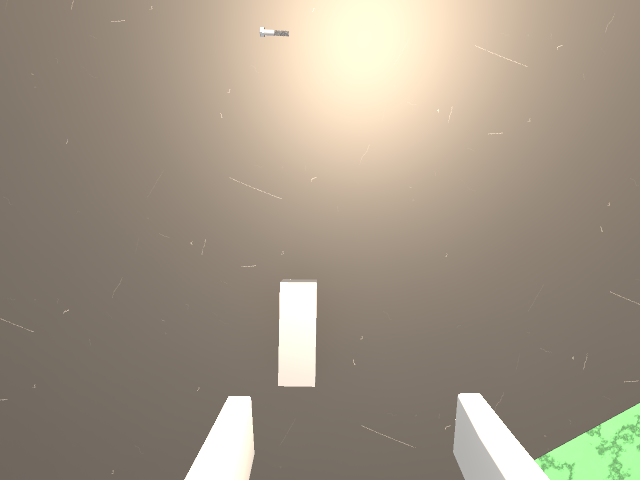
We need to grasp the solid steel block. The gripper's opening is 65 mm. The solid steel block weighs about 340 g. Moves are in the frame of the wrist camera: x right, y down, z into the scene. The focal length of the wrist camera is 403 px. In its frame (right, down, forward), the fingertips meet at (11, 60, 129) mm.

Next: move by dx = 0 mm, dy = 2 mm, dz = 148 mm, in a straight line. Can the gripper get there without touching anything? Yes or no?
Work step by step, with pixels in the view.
Path of the gripper's tip: (354, 425) to (336, 329)
Height above the table: 167 mm to 19 mm
After 141 mm, a finger hits the solid steel block at (279, 348).
Answer: No

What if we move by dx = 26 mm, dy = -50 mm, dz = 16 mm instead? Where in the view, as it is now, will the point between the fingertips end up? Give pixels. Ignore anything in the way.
(423, 267)

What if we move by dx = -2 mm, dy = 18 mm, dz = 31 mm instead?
(343, 434)

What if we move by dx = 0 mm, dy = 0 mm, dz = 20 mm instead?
(349, 400)

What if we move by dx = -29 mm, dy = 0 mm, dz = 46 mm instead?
(278, 377)

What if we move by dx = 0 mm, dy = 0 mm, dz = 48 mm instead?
(344, 375)

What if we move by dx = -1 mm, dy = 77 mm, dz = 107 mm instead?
(337, 472)
